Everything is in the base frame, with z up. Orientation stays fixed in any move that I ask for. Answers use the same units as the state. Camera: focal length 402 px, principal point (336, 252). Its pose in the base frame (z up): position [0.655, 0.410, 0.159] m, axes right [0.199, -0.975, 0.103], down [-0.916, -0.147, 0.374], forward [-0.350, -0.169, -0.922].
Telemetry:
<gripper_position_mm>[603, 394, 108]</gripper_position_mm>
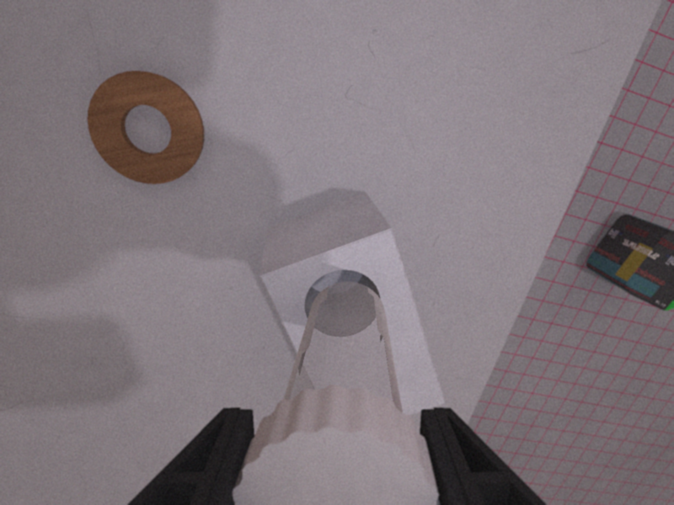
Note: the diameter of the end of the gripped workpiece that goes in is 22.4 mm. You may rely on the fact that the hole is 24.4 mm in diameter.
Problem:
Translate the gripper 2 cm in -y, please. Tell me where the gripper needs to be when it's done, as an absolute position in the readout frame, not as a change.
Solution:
[603, 374, 108]
